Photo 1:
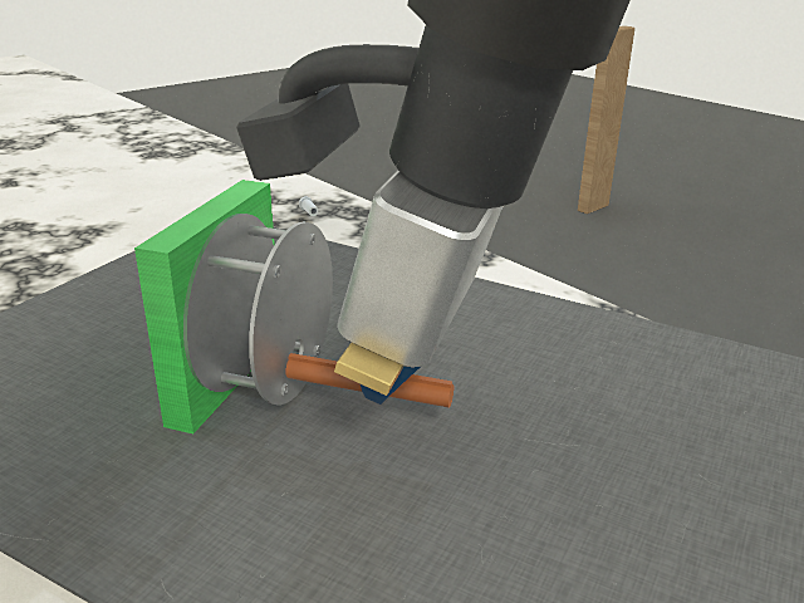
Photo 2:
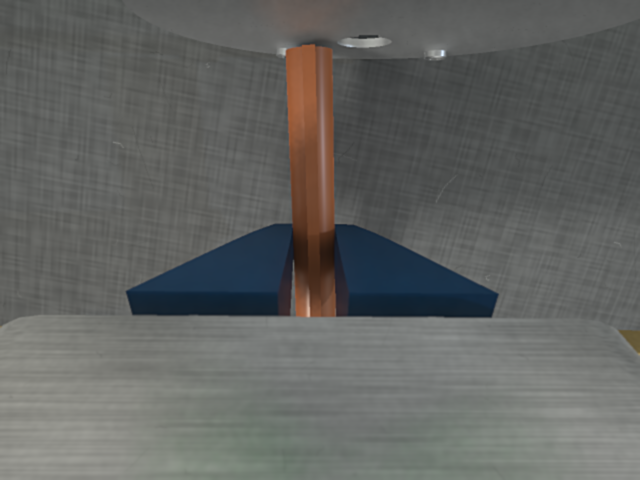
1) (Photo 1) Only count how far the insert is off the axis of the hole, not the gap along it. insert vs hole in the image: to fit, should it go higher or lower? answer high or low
high

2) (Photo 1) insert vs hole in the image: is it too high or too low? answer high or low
low

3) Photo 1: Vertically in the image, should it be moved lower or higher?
Higher

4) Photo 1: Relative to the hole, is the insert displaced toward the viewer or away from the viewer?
Toward the viewer

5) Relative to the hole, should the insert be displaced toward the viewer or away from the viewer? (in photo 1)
Away from the viewer

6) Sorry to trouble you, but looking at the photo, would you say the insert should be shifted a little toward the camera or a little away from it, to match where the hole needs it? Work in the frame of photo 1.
away
